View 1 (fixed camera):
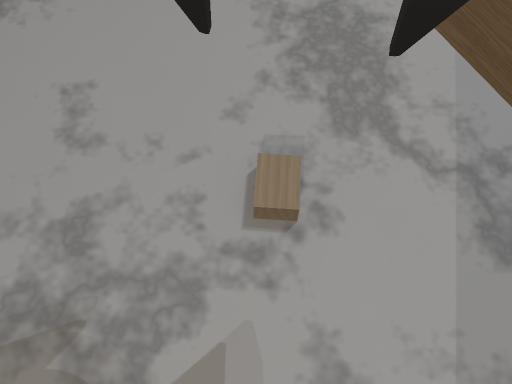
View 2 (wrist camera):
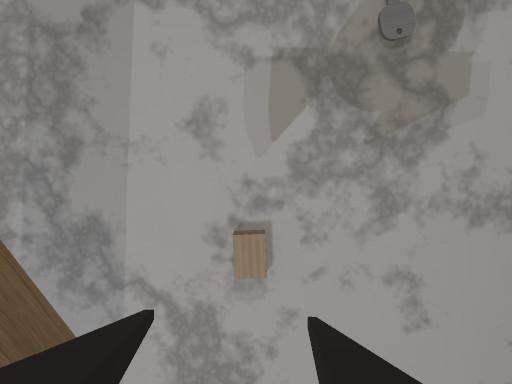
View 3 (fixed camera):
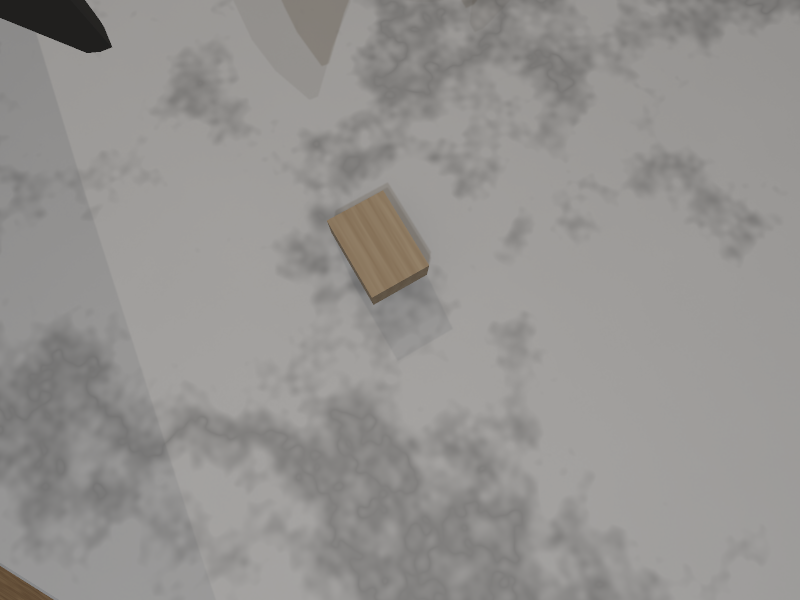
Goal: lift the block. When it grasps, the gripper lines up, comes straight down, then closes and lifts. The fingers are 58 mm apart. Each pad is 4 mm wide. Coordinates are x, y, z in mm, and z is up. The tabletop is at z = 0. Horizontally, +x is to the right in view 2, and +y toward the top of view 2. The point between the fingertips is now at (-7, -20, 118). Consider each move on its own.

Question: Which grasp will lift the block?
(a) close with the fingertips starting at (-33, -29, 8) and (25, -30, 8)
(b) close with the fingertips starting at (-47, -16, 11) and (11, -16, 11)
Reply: (a)
